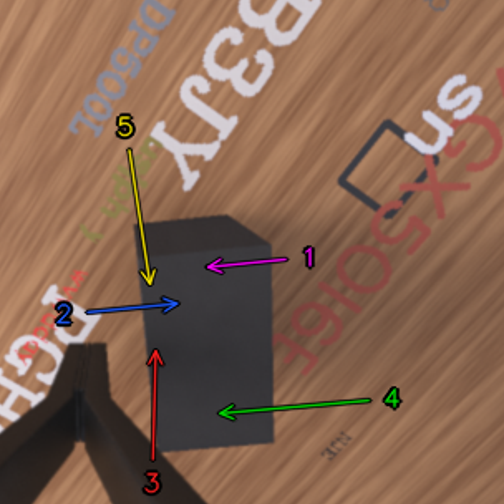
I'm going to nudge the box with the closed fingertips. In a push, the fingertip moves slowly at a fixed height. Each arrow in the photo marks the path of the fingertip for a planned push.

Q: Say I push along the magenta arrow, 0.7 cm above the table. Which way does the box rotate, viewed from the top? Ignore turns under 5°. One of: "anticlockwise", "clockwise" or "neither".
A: anticlockwise
